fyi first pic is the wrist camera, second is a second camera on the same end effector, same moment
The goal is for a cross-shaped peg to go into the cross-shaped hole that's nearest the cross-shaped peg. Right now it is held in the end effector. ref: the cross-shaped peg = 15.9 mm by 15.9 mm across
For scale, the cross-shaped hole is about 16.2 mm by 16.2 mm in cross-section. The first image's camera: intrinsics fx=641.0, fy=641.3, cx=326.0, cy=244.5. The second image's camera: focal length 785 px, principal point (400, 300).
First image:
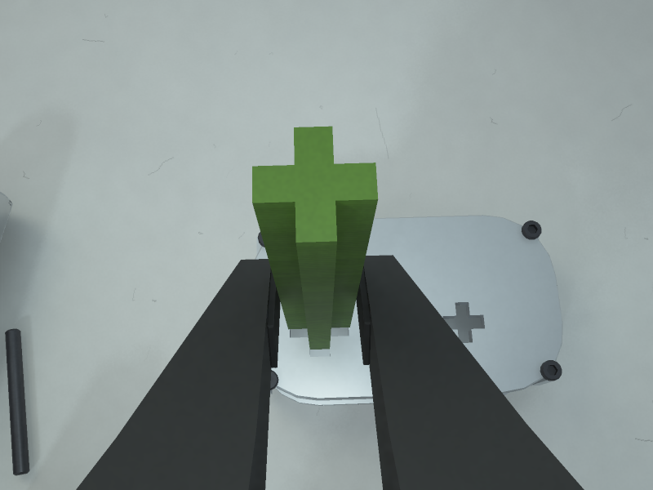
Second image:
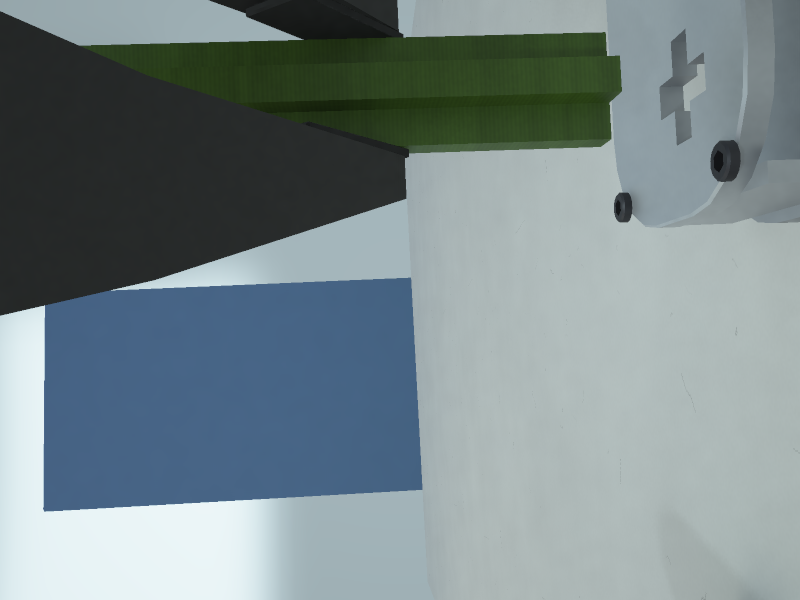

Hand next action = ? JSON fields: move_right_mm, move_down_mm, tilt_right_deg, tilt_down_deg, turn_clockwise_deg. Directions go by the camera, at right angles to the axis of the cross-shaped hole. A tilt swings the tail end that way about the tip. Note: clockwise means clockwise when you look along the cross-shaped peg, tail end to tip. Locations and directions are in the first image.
{"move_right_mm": 0.0, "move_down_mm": 0.0, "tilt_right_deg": 0, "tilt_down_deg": 0, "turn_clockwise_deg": 0}
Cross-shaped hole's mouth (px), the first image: (319, 327)
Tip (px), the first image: (318, 318)
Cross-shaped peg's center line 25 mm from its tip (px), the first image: (318, 296)
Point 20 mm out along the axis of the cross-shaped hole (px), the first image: (318, 312)
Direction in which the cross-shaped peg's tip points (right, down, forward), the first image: [-0.01, 0.31, 0.95]
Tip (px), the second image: (603, 90)
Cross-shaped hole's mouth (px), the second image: (681, 88)
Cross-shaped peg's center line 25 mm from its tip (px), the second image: (437, 95)
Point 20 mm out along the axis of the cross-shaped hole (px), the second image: (550, 92)
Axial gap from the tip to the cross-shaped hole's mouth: 12.0 mm
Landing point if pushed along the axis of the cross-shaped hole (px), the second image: (681, 88)
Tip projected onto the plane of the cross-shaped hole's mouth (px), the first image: (319, 327)
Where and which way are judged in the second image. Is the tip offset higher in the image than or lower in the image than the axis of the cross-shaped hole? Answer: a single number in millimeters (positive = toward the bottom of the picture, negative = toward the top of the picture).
0.0
